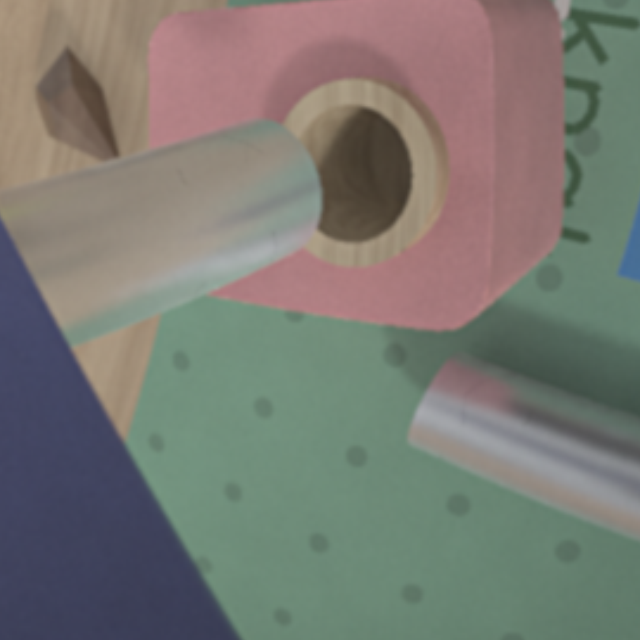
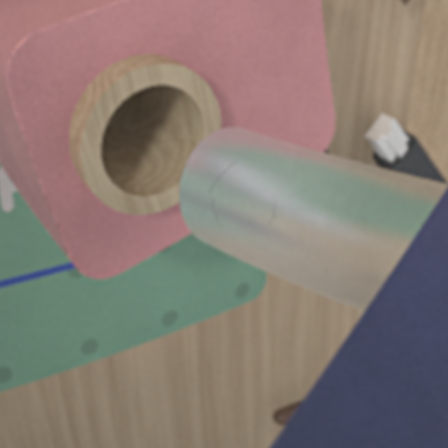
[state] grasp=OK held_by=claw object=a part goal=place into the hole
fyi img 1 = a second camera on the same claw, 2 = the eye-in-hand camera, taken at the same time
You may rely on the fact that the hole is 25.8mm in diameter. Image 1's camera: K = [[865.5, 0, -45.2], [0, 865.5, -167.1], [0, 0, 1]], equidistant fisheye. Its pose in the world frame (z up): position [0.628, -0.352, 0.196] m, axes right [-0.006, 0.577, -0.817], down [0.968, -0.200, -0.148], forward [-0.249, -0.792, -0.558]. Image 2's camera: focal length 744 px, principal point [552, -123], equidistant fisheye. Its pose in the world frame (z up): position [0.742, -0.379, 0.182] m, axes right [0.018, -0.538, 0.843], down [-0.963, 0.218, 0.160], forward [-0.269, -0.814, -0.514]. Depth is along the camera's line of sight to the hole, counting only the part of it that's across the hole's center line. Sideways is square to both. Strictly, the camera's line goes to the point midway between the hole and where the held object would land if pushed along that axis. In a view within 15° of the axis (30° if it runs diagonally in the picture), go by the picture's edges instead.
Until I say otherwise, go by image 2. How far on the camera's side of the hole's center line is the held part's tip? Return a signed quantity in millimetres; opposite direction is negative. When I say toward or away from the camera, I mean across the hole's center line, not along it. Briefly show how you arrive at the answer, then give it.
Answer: Image 2: tip at [228, 187], hole at [154, 141]
Image 1: tip at [265, 188], hole at [349, 174]
Let g be the gap along the axis, d the offset away from image 2's camera, and s the offset downward in image 2
s ≈ -2.3 mm
In image 2 it looks 16.2 mm out along the axis: 0.63 g + 0.78 d + 0.01 s = 16.2
In image 1 it looks -1.9 mm across the axis (down is positive): -0.97 d - 0.22 s = -1.9
Solving: g = 22.7 mm, d = 2.5 mm
Final answer: -2.5

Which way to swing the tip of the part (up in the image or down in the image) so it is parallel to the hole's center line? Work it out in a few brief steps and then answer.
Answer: Tip at [228, 187]
30 mm back along its center line: [346, 230]
If it were straight, that would be at [334, 262]
The difference has a component of 33.1 px up in the image
At about 5.77 px/mm, that's 33.1 / 5.77 = 5.7 mm
Its tail end leans asin(5.7 / 30) = 11° that way, so its tip points down in the image
Final answer: up

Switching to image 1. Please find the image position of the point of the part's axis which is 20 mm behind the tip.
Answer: [173, 223]

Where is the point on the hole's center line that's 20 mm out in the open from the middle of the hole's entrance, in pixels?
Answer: [290, 192]

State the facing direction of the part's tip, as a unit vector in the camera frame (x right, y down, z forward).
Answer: [0.88, -0.02, 0.47]

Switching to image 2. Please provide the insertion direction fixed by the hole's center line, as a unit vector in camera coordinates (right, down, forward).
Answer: [-0.84, -0.16, 0.51]

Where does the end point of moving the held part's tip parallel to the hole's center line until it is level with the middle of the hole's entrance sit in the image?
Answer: [168, 139]

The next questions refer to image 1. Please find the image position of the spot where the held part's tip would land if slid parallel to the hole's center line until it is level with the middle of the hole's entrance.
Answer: [334, 168]
